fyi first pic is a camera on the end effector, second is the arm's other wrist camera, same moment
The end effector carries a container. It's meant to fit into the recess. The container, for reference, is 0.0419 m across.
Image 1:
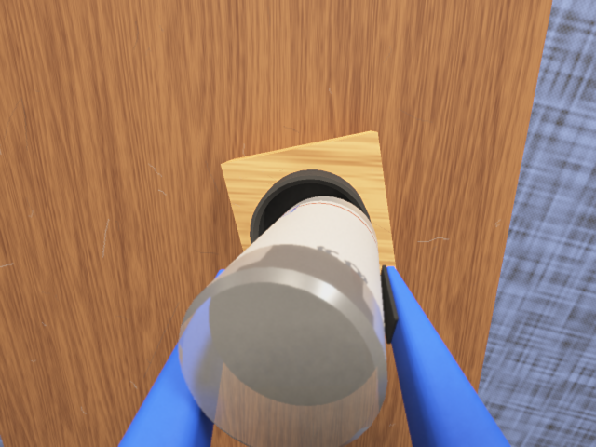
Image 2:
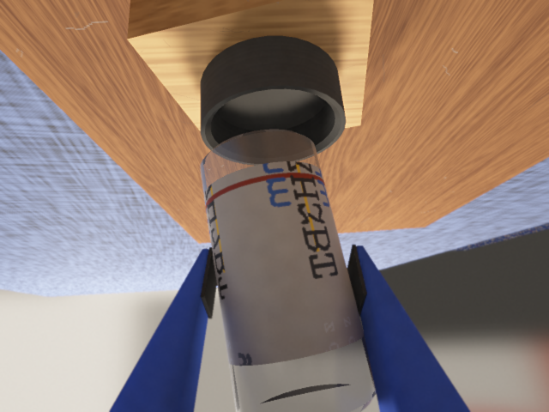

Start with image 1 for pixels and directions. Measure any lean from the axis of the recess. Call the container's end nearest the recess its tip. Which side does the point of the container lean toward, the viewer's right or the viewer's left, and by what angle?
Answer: The viewer's right, 7°

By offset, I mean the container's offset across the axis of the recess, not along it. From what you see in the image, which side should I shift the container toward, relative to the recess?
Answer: The left

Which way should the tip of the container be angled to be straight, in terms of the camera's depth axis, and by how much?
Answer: Toward the camera, 2°

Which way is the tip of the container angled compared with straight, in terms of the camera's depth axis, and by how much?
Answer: Away from the camera, 2°
